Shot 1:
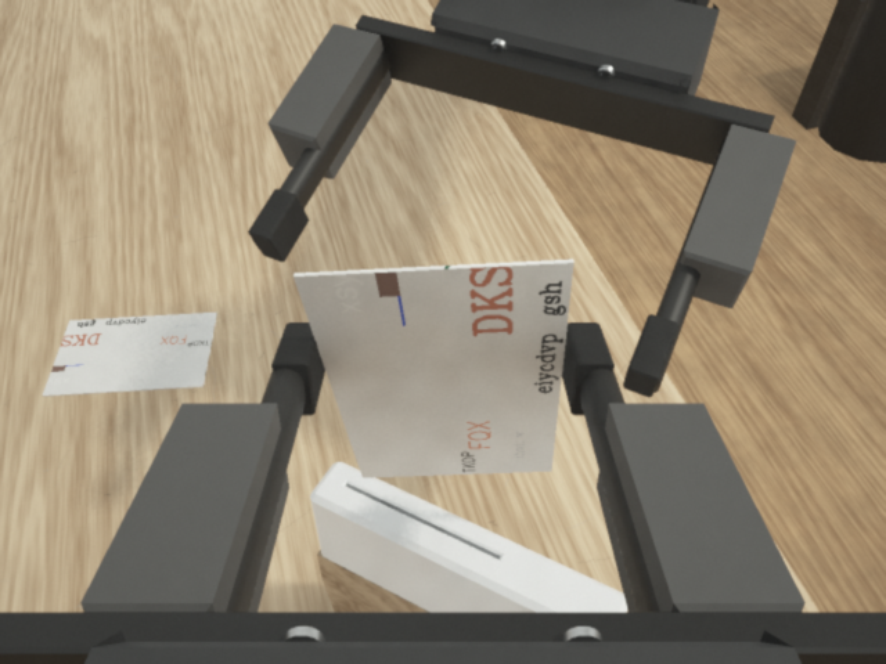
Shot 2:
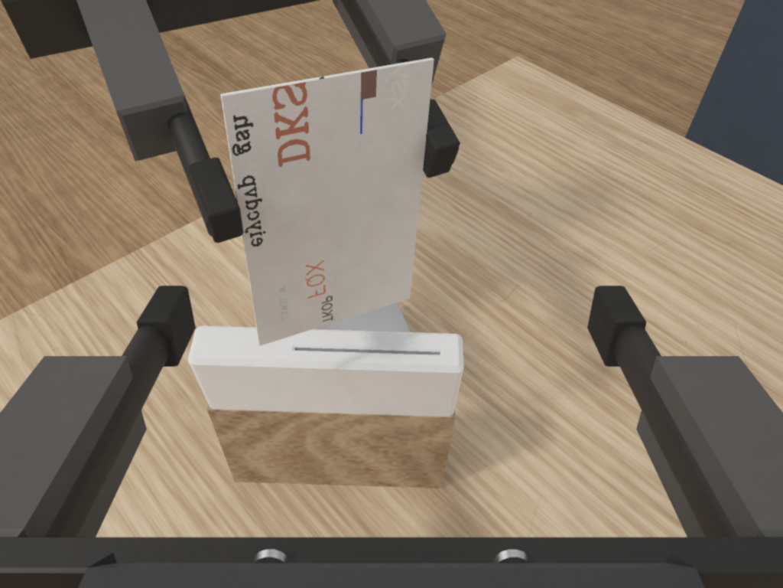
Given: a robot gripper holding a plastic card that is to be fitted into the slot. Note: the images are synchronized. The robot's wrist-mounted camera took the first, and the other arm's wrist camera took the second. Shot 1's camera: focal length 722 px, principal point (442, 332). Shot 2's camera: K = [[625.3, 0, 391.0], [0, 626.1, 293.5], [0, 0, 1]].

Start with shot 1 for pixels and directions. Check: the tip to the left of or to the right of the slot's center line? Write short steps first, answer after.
Tip at (456, 473), slot at (420, 518)
Gap along the axis ≈ 25.5 mm
Pushed straight in, it lands at (453, 519)
Its miss has a component of 33.7 px right
Scale that way ≈ 3.22 px/mm
Offset = 33.7 / 3.22 = 10.5 mm
Final answer: Right
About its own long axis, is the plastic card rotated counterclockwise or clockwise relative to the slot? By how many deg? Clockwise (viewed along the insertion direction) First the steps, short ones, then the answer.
Across its tip, its midline runs from (367, 476) to (546, 470)
Matched to the slot, that would run from (379, 440) to (540, 509)
So it's rolled about 27° counterclockwise
Final answer: Counterclockwise, 27°
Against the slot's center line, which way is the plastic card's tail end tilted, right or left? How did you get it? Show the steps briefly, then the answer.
Tip at (456, 473)
50 mm back along its center line: (444, 374)
If it were straight, that would be at (464, 354)
The difference has a component of 18.9 px left
At about 4.28 px/mm, that's 18.9 / 4.28 = 4.4 mm
Its tail end leans asin(4.4 / 50) = 5° that way, so its tip points right
Final answer: Left
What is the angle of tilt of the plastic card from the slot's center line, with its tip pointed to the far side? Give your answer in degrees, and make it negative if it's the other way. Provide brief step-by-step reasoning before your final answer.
Tip at (456, 473)
50 mm back along its center line: (444, 374)
If it were straight, that would be at (464, 354)
The difference has a component of 18.7 px to the near side
At about 3.17 px/mm, that's 18.7 / 3.17 = 5.9 mm
Its tail end leans asin(5.9 / 50) = 7° that way, so its tip points to the far side
Final answer: +7
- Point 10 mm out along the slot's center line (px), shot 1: (419, 501)
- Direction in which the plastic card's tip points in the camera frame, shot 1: [0.07, 0.61, 0.79]
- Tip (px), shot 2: (337, 320)
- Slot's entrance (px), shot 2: (367, 350)
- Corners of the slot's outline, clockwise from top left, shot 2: (296, 346), (438, 350), (438, 354), (296, 349)
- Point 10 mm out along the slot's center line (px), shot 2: (367, 335)
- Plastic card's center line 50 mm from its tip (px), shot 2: (335, 198)
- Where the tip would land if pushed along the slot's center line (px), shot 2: (341, 359)
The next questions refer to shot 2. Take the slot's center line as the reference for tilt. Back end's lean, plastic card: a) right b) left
a
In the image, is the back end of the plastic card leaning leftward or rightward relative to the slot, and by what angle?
Rightward, 2°
